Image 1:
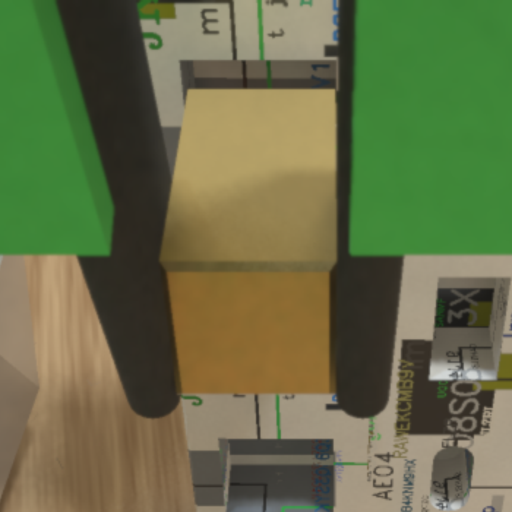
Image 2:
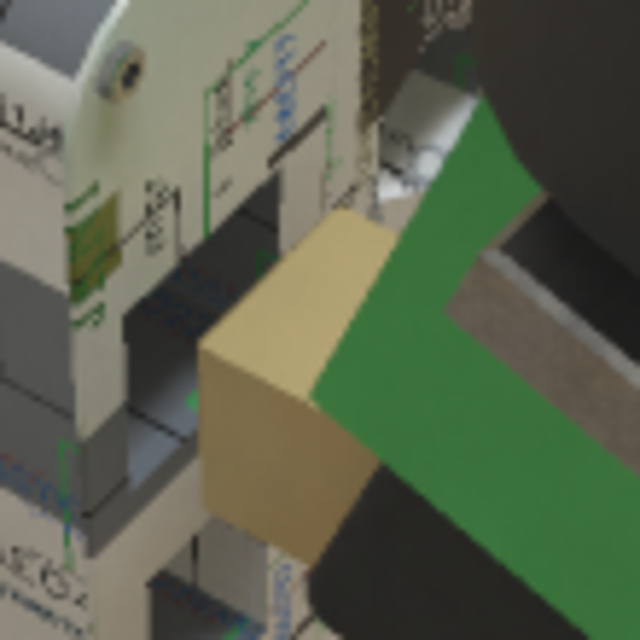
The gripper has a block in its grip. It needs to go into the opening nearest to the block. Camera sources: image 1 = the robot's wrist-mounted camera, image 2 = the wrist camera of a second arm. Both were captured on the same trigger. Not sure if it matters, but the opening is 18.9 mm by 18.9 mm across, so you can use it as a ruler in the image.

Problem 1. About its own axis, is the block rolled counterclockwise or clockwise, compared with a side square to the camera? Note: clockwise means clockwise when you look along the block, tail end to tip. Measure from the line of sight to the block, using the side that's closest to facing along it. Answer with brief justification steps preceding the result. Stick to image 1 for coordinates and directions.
Across its tip, its midline runs from (200,152) to (328,152)
Square to the camera, that would run from (200,146) to (328,158)
So it's rolled about 6° counterclockwise
=> counterclockwise

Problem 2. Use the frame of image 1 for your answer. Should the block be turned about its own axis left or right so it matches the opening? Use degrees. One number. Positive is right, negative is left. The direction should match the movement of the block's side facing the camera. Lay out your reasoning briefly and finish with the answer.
Across its tip, its midline runs from (200,152) to (328,152)
Matched to the opening, that would run from (200,152) to (328,152)
So it's rolled about 0°
=> 0

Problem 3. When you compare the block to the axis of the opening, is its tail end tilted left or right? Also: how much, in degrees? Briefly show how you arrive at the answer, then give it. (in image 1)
Tip at (264,152)
30 mm back along its center line: (254,302)
If it were straight, that would be at (252,302)
The difference has a component of 1.8 px right
At about 9.45 px/mm, that's 1.8 / 9.45 = 0.2 mm
Its tail end leans asin(0.2 / 30) = 0° that way
=> 0°

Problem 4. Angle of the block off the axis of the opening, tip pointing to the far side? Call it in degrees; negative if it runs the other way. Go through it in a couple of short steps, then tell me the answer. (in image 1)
If it were straight, the block would be seen about 31° from end-on
It's seen about 31° from end-on
Its tail end leans 31 - 31 = 0°
=> 0
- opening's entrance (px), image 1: (261,132)
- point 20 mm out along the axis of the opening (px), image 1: (253,222)
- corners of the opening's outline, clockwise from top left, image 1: (179,59), (336,60), (335,198), (193,197)
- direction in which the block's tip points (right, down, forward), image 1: [0.00, -0.74, 0.67]
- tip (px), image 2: (262,354)
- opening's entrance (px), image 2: (204,331)
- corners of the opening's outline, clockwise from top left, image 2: (122,315), (280,165), (280,345), (130,493)
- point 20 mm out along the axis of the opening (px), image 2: (425,449)
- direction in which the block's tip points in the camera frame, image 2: [-0.79, -0.48, 0.39]
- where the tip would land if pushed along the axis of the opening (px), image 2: (210,325)
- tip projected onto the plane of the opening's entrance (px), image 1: (266,132)
